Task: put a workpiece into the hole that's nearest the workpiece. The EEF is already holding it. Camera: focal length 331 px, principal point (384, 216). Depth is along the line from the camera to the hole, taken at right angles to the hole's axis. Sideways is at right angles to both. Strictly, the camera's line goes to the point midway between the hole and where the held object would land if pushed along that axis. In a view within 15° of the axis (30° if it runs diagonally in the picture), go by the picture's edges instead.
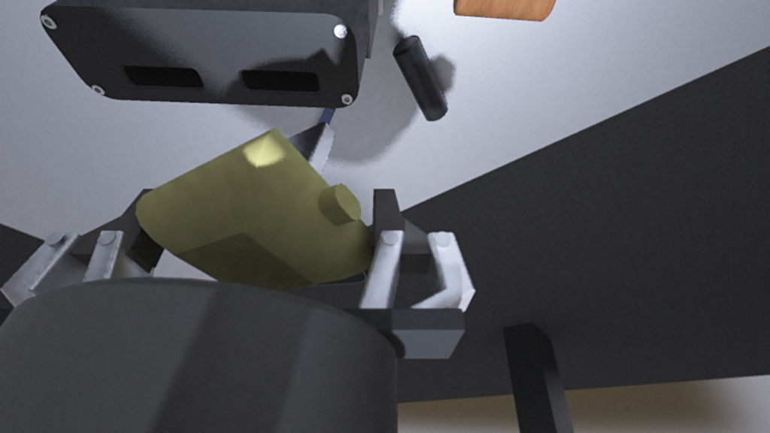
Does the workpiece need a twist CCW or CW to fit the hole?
It needs a 30° twist CW.

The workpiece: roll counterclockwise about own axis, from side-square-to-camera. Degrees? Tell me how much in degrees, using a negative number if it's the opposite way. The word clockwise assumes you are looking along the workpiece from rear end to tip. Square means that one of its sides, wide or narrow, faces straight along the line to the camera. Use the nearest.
-31

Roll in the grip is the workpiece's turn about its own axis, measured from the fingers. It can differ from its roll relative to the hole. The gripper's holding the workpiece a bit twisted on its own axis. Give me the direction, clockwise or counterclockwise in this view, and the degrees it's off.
Counterclockwise, 30°

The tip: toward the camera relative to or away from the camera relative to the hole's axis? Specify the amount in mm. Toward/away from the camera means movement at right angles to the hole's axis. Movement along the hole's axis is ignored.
Away, 5 mm

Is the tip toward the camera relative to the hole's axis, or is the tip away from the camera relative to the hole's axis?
Away
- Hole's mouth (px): (280, 82)
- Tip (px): (302, 140)
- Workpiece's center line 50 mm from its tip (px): (259, 237)
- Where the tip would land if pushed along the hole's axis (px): (312, 109)
